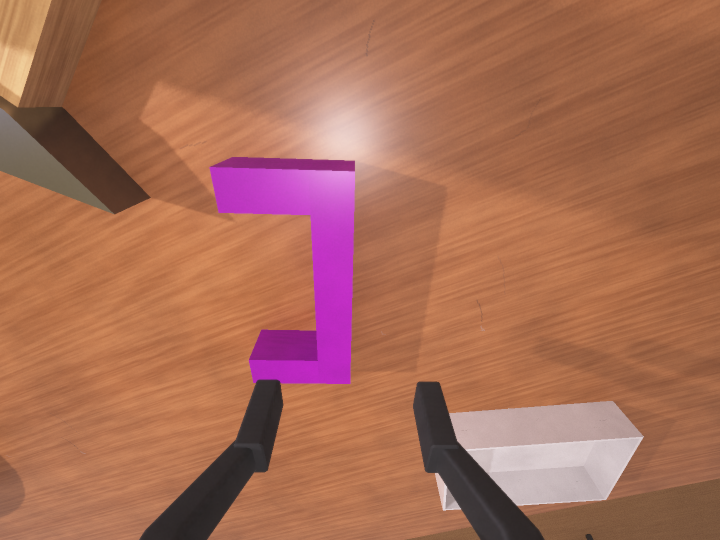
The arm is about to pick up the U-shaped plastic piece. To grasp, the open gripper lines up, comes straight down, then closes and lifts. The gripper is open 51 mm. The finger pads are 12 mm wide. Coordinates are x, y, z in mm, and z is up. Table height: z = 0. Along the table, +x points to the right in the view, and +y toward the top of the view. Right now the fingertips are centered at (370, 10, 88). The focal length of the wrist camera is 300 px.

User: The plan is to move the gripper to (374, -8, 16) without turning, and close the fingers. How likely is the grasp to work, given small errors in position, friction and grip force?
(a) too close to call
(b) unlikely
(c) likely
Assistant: a

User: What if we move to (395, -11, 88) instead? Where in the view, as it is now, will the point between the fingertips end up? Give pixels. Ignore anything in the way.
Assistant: (409, 427)

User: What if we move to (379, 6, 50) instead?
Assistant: (368, 333)

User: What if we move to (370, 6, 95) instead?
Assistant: (348, 414)
